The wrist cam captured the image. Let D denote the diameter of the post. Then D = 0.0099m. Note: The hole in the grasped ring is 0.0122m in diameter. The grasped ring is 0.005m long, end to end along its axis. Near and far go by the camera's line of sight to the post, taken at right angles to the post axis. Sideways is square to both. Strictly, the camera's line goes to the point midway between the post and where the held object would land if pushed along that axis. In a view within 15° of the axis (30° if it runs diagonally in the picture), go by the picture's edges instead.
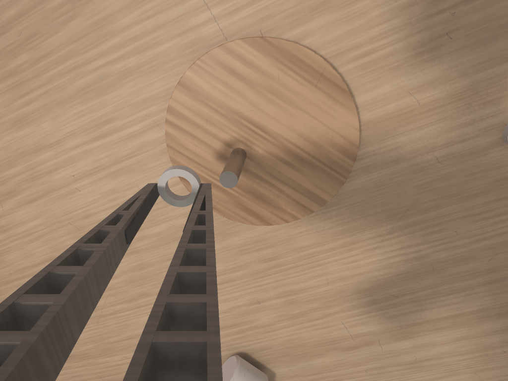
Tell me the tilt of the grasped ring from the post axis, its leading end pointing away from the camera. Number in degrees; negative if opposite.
3

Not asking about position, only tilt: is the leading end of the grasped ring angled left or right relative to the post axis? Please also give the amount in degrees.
4° left

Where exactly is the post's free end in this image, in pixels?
(228, 179)

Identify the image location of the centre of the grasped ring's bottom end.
(180, 184)

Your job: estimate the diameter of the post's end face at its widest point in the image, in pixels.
19

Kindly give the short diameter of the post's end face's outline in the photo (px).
17

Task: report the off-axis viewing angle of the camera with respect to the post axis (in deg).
26

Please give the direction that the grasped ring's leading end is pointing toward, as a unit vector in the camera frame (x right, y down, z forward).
[0.00, -0.43, 0.90]

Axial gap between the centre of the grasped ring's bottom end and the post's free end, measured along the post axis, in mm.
20.5 mm

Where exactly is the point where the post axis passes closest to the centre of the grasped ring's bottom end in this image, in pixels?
(221, 197)

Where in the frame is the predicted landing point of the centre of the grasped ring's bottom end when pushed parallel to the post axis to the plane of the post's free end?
(192, 167)
